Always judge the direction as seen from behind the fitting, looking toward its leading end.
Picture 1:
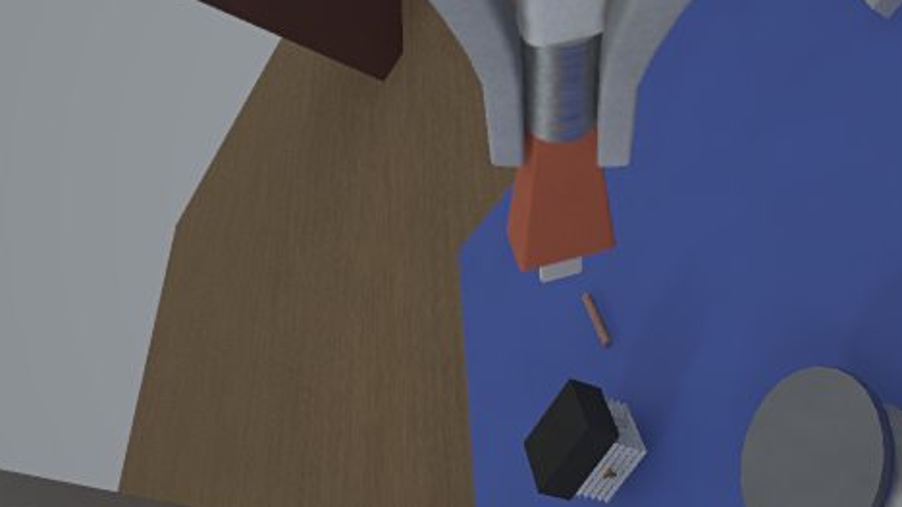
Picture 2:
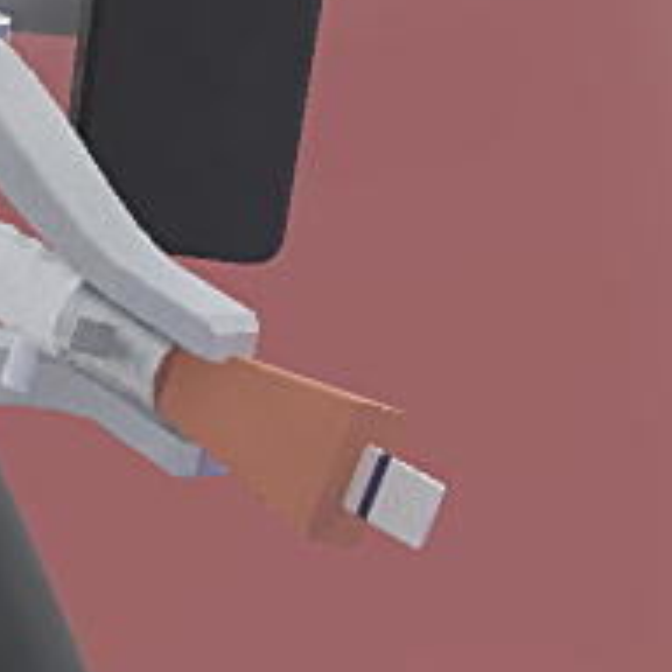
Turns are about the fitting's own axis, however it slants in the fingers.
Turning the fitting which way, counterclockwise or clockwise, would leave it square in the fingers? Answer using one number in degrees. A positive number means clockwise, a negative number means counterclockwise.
+17
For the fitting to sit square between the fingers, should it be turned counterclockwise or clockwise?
clockwise
